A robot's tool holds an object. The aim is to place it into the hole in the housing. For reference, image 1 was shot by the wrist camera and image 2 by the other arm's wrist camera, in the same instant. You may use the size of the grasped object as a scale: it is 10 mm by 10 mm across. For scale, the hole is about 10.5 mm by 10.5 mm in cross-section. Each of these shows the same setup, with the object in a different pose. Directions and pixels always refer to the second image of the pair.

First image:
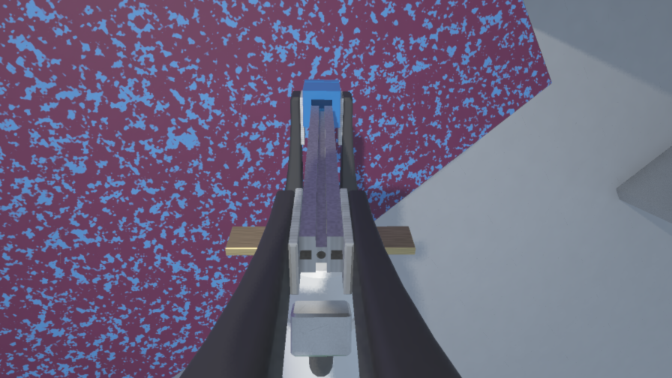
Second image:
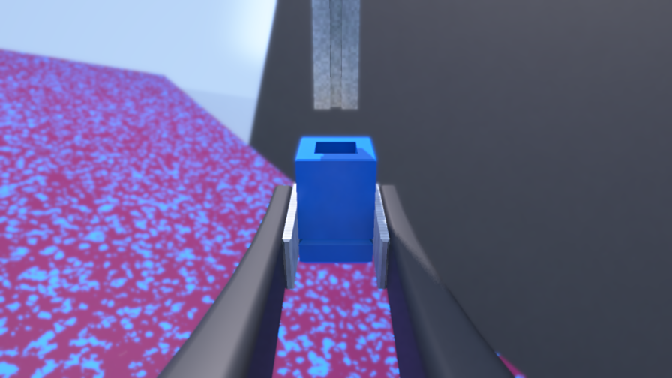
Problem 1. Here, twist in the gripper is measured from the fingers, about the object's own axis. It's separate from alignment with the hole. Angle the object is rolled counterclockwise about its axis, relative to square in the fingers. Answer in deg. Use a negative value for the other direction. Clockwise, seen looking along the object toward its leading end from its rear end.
0

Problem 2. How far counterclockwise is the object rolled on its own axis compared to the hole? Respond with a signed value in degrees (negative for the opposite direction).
0

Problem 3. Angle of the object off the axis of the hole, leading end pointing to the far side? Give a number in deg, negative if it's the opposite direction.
0

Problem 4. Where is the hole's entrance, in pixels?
(336, 147)

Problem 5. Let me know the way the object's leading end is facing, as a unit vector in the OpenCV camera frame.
[0.00, 0.92, 0.39]

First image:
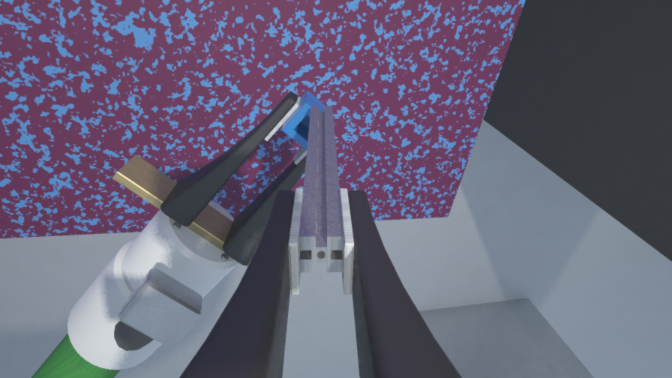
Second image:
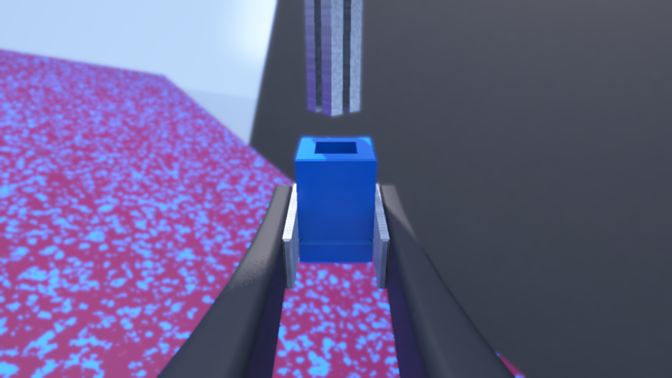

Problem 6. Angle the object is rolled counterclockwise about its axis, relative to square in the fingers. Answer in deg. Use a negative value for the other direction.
0

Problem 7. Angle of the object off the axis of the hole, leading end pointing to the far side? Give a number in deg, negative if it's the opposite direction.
0

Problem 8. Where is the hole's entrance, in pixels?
(336, 147)

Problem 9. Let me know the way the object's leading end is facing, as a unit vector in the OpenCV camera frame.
[0.00, 0.92, 0.39]

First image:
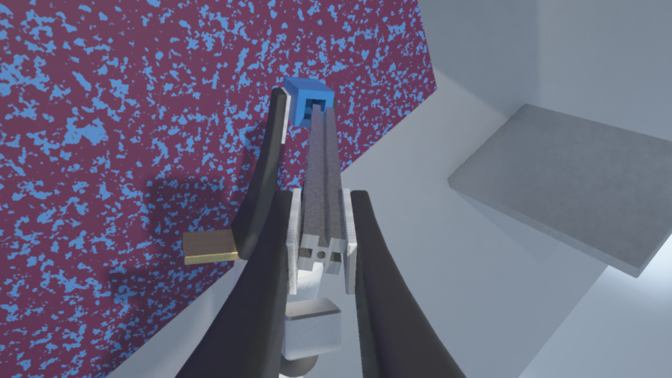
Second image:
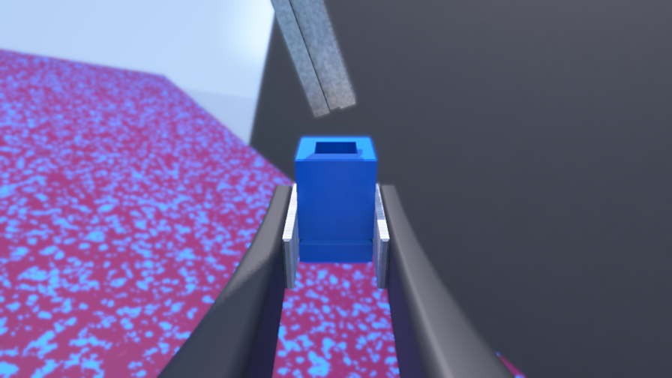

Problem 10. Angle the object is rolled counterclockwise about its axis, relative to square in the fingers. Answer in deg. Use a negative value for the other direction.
-10

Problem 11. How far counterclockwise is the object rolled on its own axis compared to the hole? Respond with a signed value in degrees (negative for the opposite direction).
-2

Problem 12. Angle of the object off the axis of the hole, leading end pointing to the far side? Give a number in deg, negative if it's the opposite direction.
1

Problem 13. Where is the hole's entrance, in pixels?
(336, 147)

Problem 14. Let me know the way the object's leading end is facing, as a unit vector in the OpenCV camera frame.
[0.34, 0.86, 0.38]

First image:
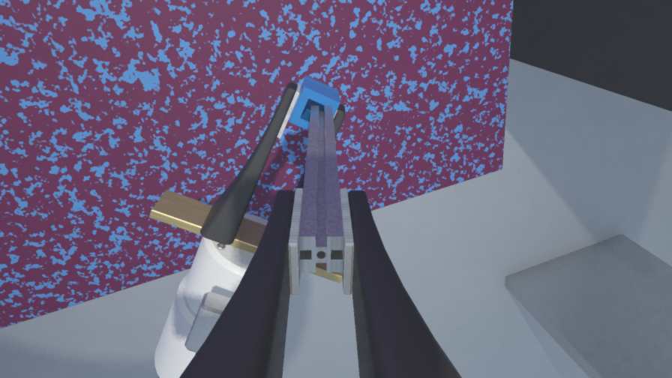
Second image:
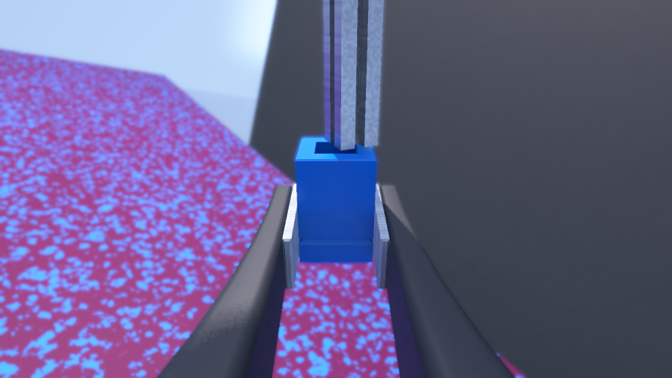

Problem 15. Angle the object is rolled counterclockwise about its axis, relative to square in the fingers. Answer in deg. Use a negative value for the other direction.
0

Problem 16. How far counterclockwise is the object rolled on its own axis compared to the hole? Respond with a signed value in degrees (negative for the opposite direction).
24

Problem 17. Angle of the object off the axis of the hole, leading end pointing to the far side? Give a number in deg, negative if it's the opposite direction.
0

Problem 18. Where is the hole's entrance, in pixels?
(336, 147)

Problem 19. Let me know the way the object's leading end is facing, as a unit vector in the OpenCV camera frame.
[0.00, 0.92, 0.40]

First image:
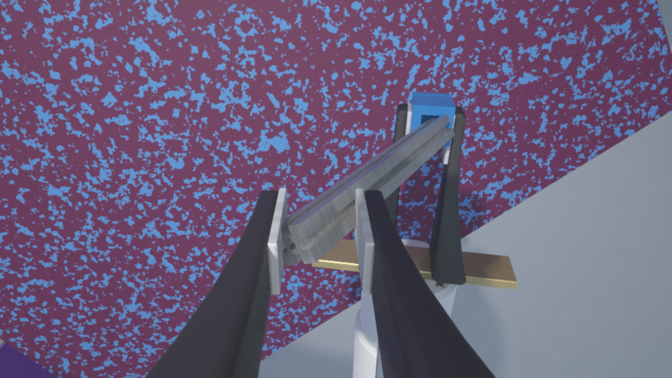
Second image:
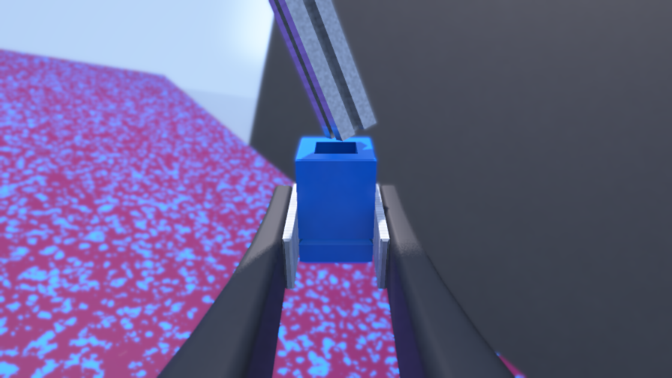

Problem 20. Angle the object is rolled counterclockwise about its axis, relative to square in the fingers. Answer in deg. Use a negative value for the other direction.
26

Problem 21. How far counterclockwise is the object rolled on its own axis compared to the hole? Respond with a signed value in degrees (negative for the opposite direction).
26

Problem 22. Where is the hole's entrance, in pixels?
(336, 147)

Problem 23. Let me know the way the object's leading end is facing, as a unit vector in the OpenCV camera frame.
[0.37, 0.86, 0.36]
